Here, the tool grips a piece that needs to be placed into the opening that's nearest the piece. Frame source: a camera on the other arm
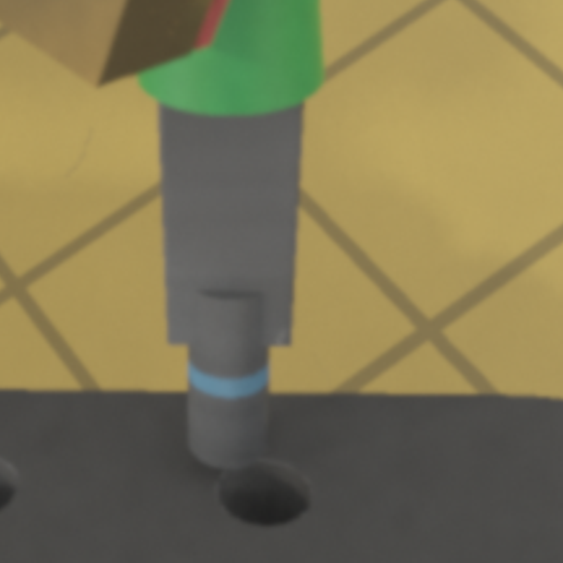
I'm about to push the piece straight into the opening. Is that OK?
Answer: No. Move the piece 2 mm right and 2 mm closer to the camera. Then guide it straight in.
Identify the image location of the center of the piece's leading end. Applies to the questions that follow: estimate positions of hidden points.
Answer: [227, 444]
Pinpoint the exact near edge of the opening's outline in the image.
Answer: [264, 524]
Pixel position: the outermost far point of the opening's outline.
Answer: [263, 460]
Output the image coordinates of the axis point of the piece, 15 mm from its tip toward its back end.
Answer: [229, 171]
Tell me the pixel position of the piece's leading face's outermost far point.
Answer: [228, 419]
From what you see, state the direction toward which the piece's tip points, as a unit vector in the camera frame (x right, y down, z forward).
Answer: [0.07, 0.90, 0.44]
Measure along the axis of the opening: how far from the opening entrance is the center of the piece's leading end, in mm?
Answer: 1 mm
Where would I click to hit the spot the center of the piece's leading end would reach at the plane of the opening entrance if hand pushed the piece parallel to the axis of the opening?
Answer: [228, 455]
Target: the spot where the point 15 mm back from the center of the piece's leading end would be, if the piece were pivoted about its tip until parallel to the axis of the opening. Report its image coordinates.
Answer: [225, 176]
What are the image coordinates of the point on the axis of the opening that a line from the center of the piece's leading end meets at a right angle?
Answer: [263, 479]
